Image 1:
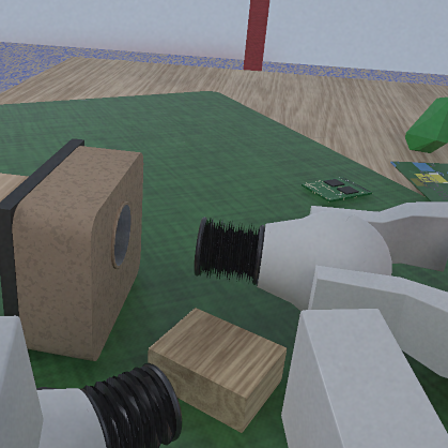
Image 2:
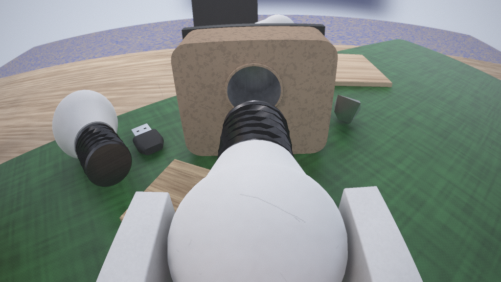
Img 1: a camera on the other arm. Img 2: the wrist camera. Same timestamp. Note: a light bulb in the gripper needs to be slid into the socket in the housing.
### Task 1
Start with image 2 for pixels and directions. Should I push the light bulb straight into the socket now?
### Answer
Yes. It's lined up and straight, so slide it straight in.

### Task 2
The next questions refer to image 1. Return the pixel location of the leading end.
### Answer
(198, 246)

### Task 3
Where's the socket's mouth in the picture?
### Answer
(123, 235)

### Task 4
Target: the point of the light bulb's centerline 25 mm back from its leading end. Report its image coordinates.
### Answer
(258, 254)

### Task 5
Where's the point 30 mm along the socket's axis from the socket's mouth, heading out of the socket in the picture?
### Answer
(192, 244)

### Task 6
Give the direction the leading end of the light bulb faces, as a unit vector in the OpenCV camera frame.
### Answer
[-0.97, -0.13, 0.19]

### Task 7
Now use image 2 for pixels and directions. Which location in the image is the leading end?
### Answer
(254, 127)

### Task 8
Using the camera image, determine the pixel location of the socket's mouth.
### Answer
(254, 91)

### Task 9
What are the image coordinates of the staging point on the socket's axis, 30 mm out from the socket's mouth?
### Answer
(254, 123)

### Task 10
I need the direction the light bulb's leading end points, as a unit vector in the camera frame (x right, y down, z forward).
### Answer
[0.00, -0.59, 0.81]

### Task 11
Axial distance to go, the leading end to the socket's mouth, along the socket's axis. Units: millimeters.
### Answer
32.8 mm

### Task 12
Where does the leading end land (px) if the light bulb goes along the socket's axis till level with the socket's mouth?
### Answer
(254, 91)

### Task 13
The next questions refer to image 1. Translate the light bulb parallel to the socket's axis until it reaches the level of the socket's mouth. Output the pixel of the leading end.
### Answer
(123, 235)
